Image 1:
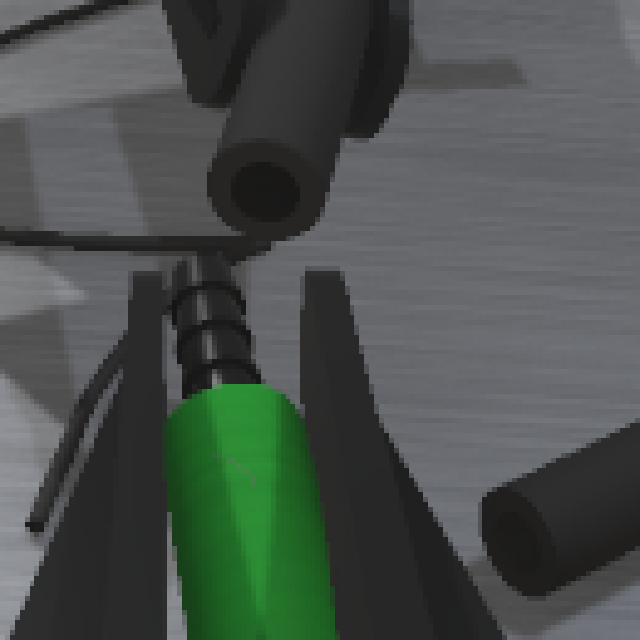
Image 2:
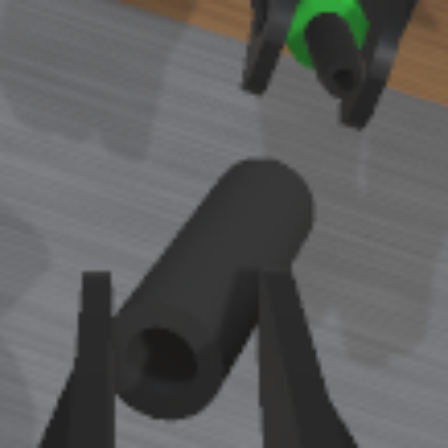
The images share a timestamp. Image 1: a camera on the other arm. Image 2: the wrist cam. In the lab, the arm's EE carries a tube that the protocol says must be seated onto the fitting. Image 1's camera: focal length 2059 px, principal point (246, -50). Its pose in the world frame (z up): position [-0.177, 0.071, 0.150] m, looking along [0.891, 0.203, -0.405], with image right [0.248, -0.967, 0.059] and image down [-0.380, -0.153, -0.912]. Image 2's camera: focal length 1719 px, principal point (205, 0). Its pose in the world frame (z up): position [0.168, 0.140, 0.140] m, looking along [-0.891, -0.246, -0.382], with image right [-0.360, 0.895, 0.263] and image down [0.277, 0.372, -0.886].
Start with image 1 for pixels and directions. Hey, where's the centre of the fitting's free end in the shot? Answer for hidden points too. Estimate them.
(201, 276)
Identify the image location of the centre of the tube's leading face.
(265, 192)
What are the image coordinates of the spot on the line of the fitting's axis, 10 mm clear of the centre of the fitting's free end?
(187, 204)
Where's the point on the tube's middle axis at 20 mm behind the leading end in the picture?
(296, 91)
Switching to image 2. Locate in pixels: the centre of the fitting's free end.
(344, 80)
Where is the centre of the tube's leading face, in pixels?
(264, 206)
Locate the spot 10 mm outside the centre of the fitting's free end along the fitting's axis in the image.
(355, 108)
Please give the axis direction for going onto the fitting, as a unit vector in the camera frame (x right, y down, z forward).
[-0.05, -0.29, 0.95]
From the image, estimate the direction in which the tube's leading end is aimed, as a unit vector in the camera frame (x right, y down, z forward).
[0.28, -0.25, 0.93]
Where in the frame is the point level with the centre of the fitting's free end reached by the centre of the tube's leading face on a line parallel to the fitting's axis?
(249, 130)
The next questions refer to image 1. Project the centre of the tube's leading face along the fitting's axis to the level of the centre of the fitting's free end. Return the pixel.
(305, 355)
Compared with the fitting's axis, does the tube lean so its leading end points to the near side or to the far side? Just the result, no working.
near side
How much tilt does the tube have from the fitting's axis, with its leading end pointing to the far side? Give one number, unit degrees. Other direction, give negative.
-8
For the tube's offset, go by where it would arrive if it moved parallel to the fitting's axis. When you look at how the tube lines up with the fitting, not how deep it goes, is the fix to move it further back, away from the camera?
No
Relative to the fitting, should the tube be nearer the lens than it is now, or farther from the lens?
Nearer
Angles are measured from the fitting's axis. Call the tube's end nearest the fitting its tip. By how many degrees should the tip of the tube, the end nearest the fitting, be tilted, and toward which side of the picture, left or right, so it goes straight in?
17° to the right
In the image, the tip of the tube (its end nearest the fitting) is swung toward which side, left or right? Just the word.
left
